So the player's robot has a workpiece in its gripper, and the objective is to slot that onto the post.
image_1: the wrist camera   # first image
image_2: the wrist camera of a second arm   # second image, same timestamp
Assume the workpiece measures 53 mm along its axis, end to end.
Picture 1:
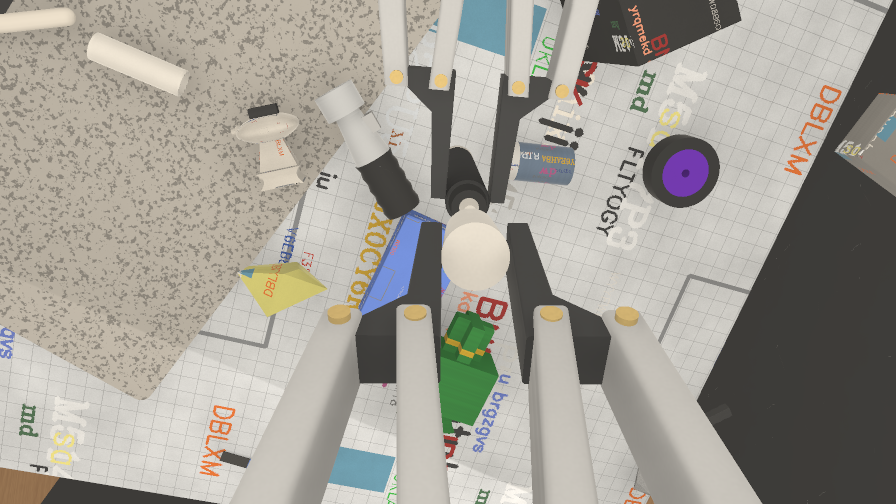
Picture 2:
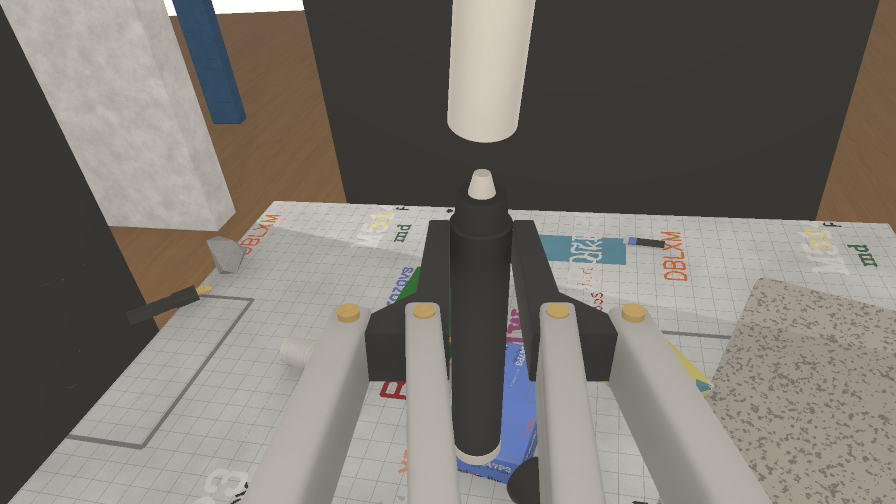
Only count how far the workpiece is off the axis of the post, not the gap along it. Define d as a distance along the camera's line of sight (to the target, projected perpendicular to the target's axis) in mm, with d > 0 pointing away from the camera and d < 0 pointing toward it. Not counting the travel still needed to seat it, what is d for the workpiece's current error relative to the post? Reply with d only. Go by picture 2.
5.0

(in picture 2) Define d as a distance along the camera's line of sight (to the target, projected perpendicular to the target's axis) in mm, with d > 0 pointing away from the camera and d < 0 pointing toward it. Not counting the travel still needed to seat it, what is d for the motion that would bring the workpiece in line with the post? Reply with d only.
-5.0

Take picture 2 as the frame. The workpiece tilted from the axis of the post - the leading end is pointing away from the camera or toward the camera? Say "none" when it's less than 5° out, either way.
away

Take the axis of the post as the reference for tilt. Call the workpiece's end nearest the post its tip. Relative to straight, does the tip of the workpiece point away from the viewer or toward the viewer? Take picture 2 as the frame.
away

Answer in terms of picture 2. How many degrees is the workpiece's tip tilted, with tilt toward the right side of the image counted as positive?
-4°

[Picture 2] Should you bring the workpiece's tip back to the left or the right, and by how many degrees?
The right, 4°

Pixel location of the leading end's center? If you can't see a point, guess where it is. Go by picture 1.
x=470, y=233

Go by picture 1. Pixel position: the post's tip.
x=470, y=211

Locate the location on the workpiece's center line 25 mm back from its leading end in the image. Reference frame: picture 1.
x=472, y=242

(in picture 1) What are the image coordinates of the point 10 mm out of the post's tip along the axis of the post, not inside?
x=471, y=218

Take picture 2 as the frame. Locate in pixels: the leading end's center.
x=482, y=122

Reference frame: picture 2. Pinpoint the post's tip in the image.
x=482, y=173

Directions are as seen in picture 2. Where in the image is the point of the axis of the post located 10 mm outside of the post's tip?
x=483, y=135

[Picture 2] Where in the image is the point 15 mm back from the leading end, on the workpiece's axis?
x=487, y=65

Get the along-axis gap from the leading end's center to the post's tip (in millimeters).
11.0

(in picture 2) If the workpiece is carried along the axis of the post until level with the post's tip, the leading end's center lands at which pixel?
x=481, y=163

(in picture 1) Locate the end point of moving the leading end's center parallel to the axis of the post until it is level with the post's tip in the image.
x=468, y=225

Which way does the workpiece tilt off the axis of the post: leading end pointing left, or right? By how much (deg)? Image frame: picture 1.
2° right
